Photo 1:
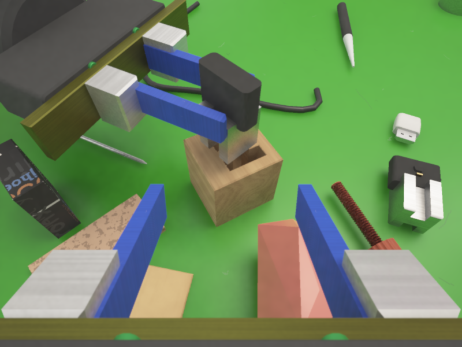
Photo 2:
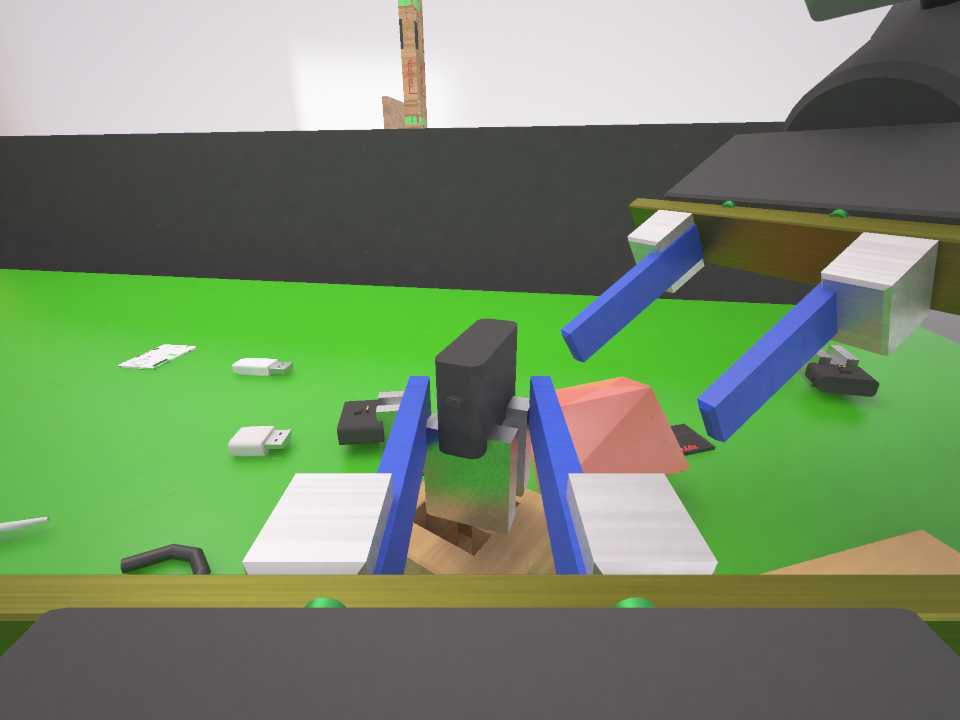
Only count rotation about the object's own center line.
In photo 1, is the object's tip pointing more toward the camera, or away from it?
Away

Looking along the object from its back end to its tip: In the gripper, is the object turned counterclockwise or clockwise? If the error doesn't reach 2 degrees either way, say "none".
Clockwise

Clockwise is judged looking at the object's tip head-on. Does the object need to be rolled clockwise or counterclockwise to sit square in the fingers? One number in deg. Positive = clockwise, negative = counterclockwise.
+20
